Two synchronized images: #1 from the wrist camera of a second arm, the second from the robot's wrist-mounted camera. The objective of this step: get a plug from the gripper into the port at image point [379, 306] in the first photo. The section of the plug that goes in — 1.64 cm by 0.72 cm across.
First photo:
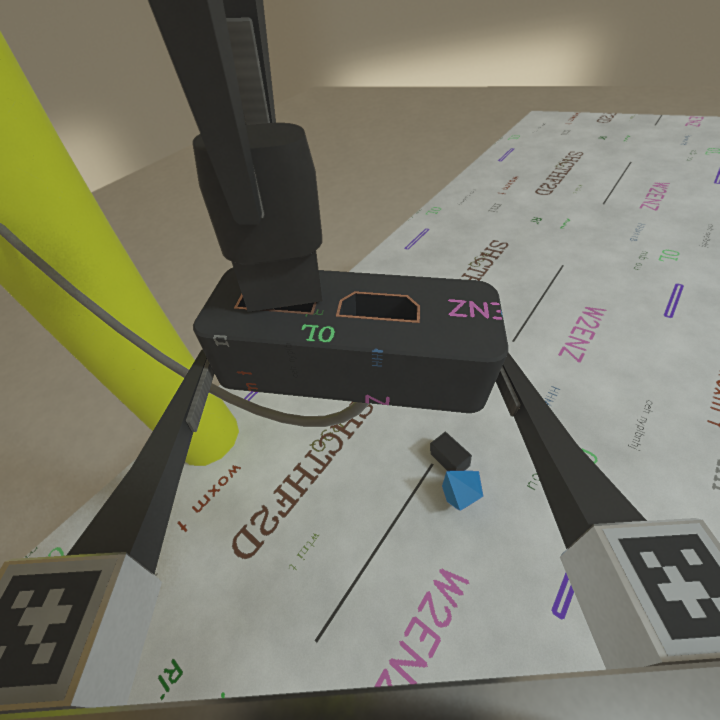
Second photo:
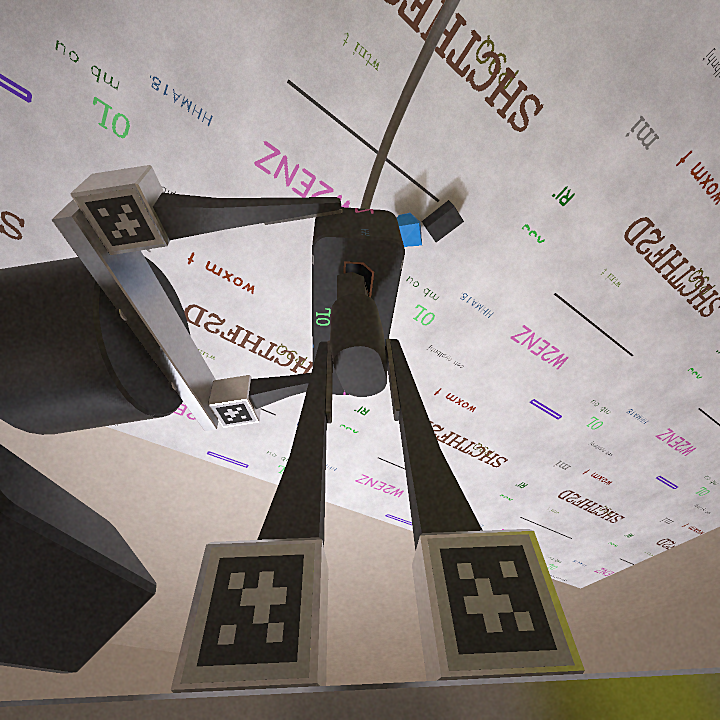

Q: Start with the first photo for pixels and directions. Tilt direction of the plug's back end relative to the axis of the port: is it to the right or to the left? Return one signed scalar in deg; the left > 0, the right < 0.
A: 0
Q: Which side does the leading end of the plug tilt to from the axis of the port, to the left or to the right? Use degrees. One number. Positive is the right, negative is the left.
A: 0
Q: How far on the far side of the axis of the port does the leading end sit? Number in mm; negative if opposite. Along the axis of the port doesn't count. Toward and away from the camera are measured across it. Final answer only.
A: 4.9
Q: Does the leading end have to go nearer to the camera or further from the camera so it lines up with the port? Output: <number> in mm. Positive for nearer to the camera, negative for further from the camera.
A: 4.9
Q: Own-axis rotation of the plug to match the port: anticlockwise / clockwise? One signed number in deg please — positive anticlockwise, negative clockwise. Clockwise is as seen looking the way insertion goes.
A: -19
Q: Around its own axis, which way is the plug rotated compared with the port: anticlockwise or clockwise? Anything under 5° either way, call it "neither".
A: anticlockwise
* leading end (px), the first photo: (284, 297)
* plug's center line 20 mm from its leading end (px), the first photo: (266, 212)
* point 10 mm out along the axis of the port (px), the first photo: (380, 267)
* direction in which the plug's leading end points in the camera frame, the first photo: [0.02, 0.66, 0.75]
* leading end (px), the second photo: (356, 294)
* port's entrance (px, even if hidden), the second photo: (351, 345)
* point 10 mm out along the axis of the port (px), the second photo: (352, 366)
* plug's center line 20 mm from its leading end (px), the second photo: (358, 338)
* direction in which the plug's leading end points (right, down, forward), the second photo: [-0.03, -0.70, 0.71]
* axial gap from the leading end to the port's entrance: 0.7 mm
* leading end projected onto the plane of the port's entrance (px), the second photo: (356, 293)
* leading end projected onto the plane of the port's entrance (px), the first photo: (285, 299)
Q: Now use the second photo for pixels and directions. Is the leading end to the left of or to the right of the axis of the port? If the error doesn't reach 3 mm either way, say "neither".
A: neither
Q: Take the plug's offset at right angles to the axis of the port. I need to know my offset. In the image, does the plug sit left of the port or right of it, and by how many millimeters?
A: Right of it, 2.2 mm
